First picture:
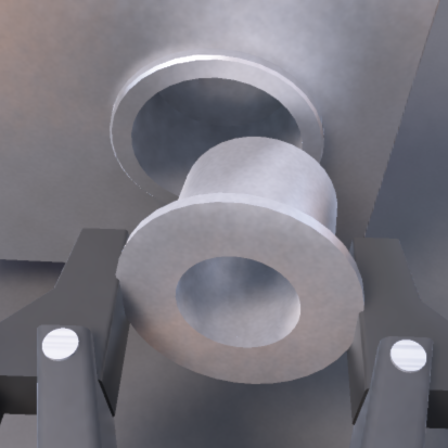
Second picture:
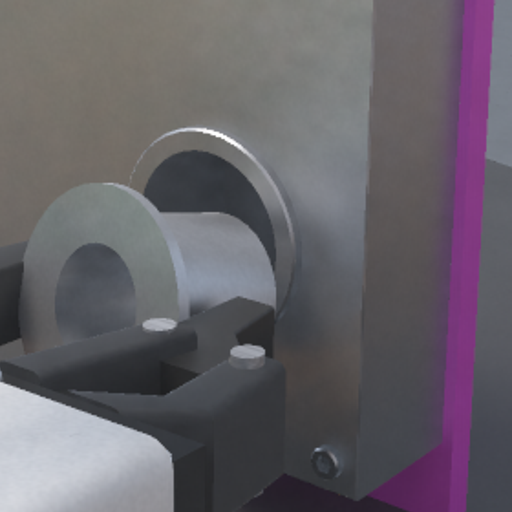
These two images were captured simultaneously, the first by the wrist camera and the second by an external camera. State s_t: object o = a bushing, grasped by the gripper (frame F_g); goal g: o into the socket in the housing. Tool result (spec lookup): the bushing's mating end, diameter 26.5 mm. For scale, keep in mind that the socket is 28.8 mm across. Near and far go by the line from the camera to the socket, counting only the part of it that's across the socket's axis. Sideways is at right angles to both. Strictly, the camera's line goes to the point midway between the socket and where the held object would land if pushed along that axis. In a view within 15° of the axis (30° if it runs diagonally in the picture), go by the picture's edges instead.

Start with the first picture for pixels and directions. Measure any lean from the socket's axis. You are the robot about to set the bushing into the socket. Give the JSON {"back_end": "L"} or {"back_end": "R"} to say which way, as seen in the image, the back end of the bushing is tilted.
{"back_end": "L"}
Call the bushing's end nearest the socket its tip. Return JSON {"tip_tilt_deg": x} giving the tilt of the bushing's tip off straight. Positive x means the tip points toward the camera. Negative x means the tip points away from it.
{"tip_tilt_deg": -13}
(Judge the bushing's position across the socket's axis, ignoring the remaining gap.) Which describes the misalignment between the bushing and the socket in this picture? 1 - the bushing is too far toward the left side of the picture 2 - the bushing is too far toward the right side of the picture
2
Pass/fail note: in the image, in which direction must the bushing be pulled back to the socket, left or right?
Left
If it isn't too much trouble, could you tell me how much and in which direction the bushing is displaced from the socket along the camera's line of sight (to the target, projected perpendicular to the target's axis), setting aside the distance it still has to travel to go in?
6 mm away from the camera
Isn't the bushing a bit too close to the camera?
No
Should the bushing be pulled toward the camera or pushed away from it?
pulled
